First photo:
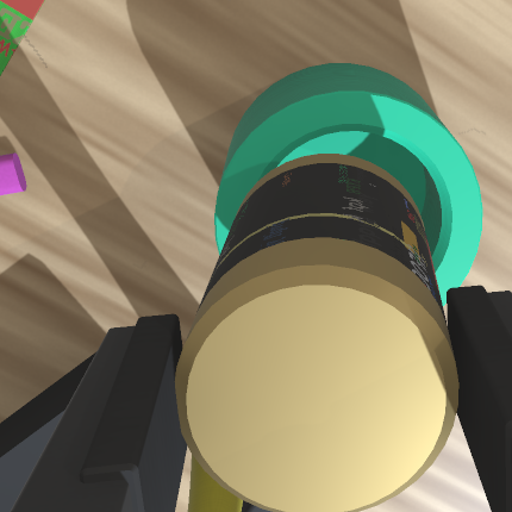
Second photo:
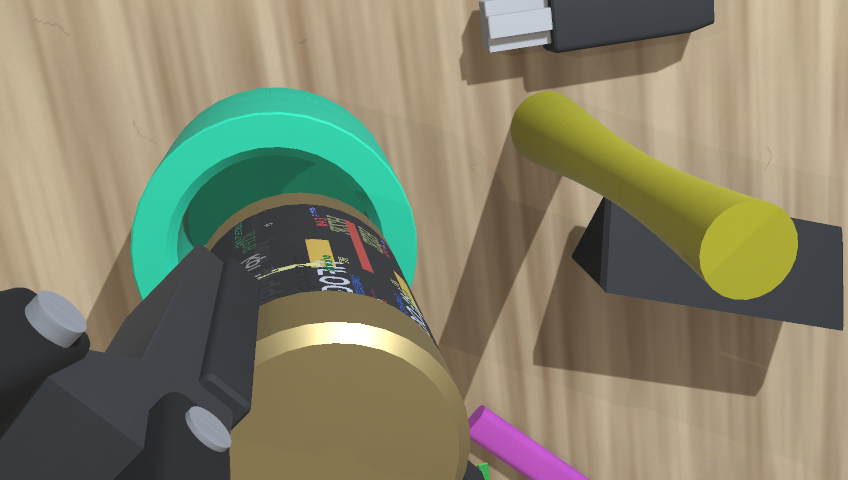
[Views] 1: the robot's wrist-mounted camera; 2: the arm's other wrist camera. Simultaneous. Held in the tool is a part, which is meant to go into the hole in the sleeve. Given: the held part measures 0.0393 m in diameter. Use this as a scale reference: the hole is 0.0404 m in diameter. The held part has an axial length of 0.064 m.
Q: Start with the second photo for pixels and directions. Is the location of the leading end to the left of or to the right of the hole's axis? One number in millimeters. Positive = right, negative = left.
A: 4.0
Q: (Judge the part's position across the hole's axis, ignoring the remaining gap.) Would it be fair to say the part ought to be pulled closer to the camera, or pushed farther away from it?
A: pulled
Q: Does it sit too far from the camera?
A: Yes.
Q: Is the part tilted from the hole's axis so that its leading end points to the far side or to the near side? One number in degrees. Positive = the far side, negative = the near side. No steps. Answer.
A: -3
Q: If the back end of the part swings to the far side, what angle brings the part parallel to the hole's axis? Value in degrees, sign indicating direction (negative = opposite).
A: -3
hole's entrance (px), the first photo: [351, 224]
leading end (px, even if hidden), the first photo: [329, 243]
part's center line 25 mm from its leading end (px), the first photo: [325, 292]
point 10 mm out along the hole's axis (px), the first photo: [354, 239]
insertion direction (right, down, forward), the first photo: [-0.14, -0.28, 0.95]
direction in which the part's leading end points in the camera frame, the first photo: [-0.07, -0.29, 0.96]
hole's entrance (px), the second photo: [277, 253]
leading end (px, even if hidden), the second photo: [297, 286]
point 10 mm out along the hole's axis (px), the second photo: [276, 268]
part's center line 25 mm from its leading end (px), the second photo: [307, 340]
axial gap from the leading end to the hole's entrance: 10.5 mm
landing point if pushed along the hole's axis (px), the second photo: [296, 269]
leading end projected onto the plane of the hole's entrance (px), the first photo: [327, 227]
